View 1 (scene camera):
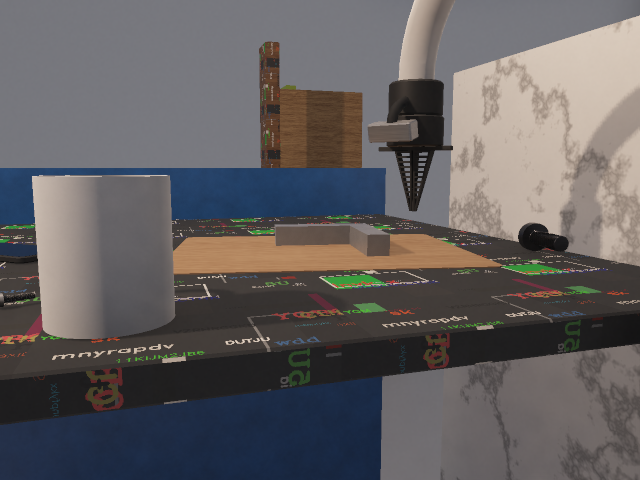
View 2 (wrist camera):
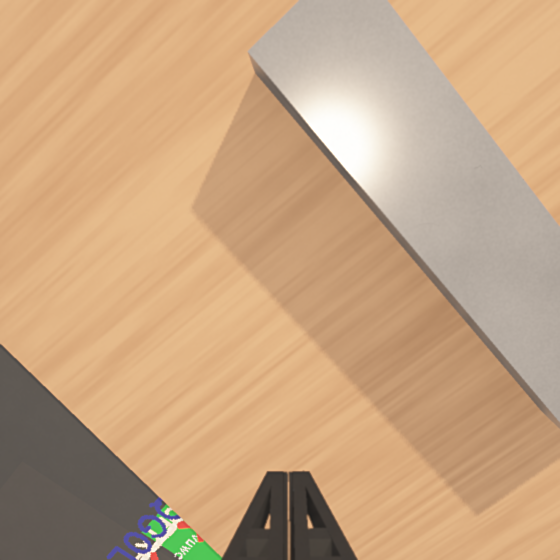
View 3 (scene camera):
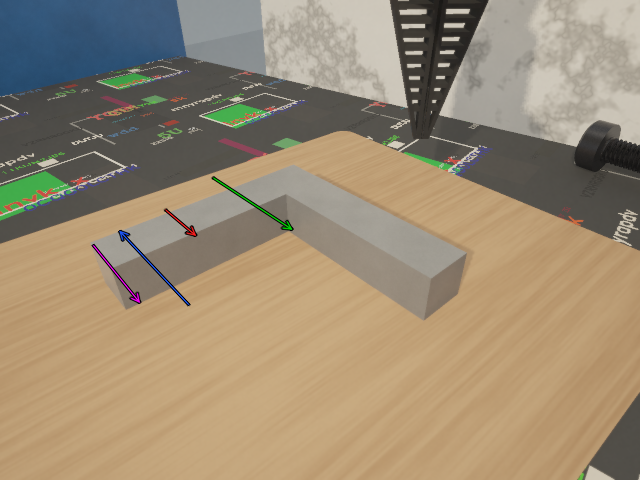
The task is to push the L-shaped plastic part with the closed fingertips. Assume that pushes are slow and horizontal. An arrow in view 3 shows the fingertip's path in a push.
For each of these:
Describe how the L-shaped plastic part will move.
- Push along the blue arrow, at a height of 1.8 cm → It slides, and turns clockwise by about 25° (seen from above).
